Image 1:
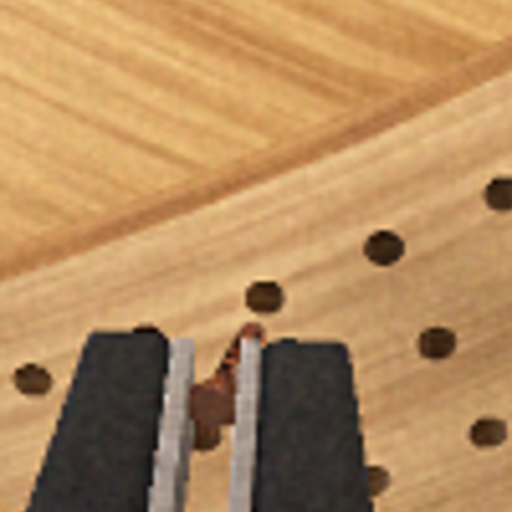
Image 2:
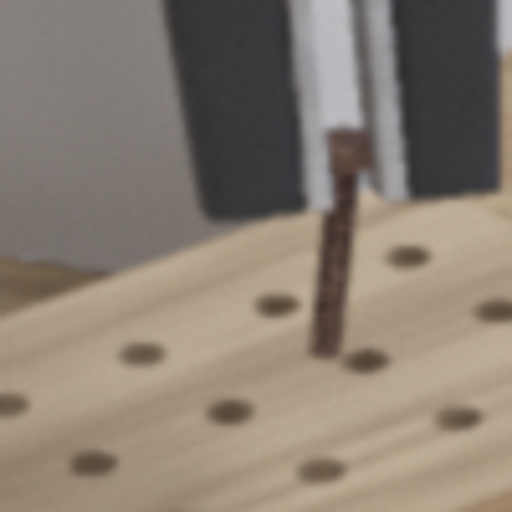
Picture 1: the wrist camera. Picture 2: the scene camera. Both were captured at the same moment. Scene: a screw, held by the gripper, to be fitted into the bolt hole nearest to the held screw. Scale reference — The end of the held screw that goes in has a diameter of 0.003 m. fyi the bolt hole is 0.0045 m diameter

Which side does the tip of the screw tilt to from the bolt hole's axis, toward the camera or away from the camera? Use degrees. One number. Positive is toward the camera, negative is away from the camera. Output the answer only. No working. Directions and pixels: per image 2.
+1

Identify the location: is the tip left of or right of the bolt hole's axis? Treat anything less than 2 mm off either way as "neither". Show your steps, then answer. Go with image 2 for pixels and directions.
Tip at (324, 353), bolt hole at (320, 470)
Gap along the axis ≈ 11.2 mm
Pushed straight in, it lands at (331, 470)
Its miss has a component of 10.3 px right
Scale that way ≈ 11.77 px/mm
Offset = 10.3 / 11.77 = 0.9 mm
Answer: neither

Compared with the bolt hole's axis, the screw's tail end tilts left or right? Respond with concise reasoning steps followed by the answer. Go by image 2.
Tip at (324, 353)
20 mm back along its center line: (347, 138)
If it were straight, that would be at (312, 139)
The difference has a component of 35.1 px right
At about 12.1 px/mm, that's 35.1 / 12.1 = 2.9 mm
Its tail end leans asin(2.9 / 20) = 8° that way, so its tip points left
Answer: right
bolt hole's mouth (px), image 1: (265, 298)
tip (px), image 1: (252, 334)
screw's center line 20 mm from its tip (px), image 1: (211, 408)
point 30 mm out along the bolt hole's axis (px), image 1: (254, 407)
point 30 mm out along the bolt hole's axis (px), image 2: (303, 153)
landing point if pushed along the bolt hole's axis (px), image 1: (257, 297)
